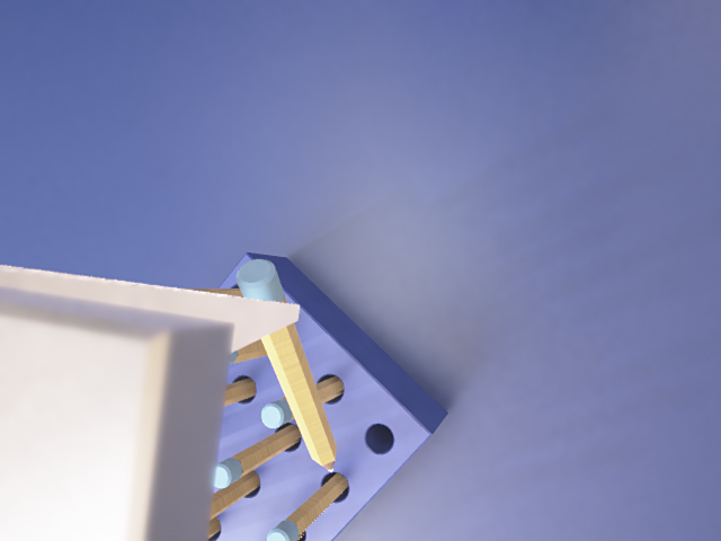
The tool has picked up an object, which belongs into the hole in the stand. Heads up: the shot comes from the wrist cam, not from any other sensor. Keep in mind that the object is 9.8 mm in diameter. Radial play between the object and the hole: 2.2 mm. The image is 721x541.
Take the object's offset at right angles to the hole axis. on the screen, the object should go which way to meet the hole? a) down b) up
a
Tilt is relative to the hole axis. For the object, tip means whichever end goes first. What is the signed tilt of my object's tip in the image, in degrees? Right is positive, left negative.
-5°
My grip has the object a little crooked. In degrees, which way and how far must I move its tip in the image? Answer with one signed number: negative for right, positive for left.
-5°
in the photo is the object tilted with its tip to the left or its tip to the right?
left
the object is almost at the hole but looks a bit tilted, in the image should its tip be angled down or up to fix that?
its tip should be angled up.
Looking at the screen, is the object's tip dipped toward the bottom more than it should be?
Yes
